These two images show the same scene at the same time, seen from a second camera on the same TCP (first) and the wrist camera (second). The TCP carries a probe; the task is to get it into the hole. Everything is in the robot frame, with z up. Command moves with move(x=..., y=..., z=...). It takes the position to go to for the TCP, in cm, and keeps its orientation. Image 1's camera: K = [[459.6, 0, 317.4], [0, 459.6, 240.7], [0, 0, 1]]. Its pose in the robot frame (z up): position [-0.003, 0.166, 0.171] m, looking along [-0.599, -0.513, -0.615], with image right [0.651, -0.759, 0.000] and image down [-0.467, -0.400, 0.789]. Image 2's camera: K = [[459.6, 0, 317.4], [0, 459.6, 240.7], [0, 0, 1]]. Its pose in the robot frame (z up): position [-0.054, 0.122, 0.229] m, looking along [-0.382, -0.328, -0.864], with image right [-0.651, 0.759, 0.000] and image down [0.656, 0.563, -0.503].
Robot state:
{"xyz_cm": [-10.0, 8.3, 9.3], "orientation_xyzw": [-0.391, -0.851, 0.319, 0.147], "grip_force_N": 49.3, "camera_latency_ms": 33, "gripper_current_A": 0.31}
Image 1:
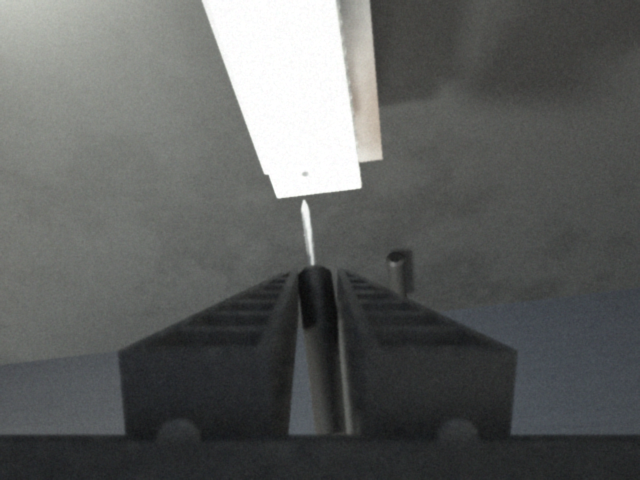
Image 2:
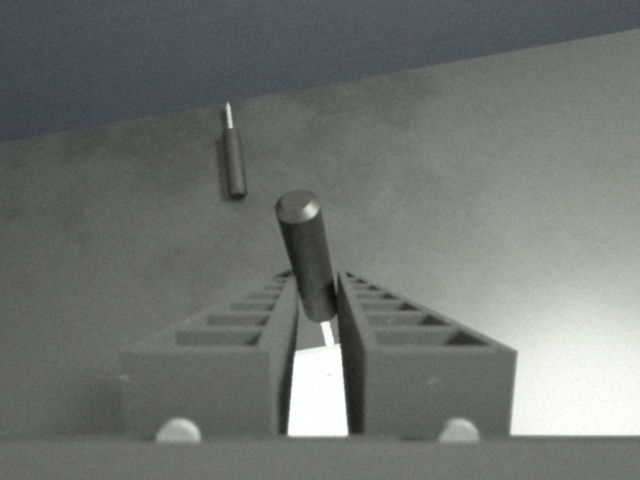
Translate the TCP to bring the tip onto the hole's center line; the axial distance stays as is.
move(x=-9.2, y=8.9, z=9.3)
